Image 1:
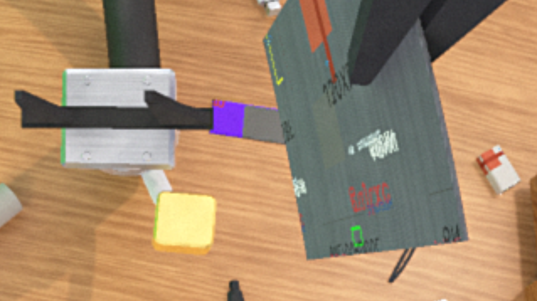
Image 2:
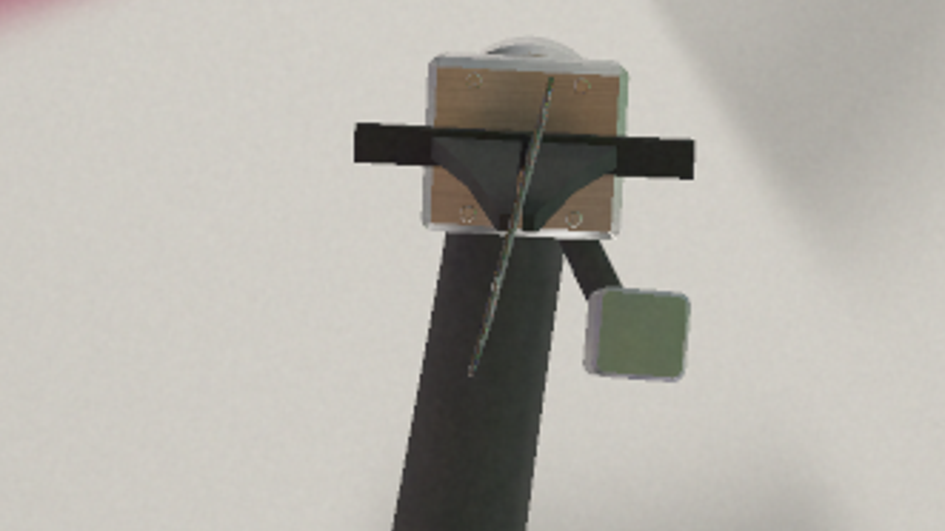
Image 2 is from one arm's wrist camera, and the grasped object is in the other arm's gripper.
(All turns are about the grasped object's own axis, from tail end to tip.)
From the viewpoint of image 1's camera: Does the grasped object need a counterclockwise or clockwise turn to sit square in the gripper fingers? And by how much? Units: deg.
clockwise, 12°
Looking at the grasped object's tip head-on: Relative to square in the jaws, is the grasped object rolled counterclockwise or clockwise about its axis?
clockwise
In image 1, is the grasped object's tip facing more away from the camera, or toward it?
away
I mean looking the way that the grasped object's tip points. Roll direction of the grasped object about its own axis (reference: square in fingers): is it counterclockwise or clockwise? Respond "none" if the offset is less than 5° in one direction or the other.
counterclockwise
